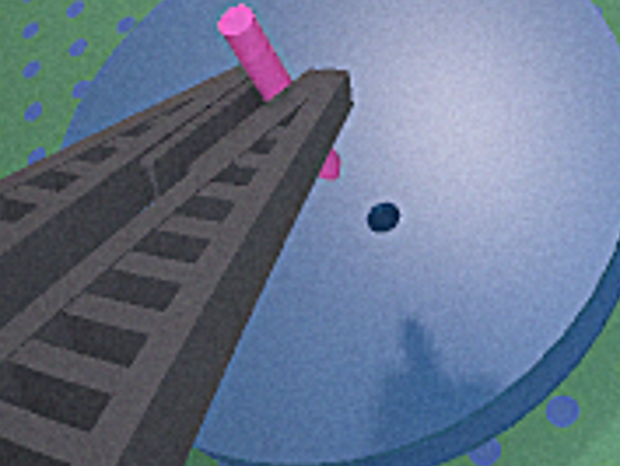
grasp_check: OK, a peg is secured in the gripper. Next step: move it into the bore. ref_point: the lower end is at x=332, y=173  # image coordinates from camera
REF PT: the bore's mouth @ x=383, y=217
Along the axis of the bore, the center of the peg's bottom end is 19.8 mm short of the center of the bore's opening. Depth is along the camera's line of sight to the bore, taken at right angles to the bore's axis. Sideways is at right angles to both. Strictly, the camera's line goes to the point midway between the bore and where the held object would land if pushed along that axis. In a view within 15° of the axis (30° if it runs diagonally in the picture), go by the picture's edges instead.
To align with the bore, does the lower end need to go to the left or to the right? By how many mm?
Right, 2.6 mm
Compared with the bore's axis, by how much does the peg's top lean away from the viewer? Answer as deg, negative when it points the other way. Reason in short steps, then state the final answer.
If it were straight, the peg would be seen about 37° from end-on
It's seen about 37° from end-on
Its top leans 37 - 37 = 0°
Answer: 0
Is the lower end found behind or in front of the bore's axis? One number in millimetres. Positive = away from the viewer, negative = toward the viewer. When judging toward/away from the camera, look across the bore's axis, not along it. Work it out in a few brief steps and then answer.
Lower end at x=332, y=173, bore at x=383, y=217
Gap along the axis ≈ 19.8 mm
Pushed straight in, it lands at x=378, y=240
Its miss has a component of 16.9 px toward the viewer
Scale that way ≈ 5.61 px/mm
Offset = 16.9 / 5.61 = 3.0 mm
Answer: -3.0
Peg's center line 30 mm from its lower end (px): x=242, y=30
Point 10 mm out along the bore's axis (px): x=361, y=184
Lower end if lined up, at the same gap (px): x=338, y=148
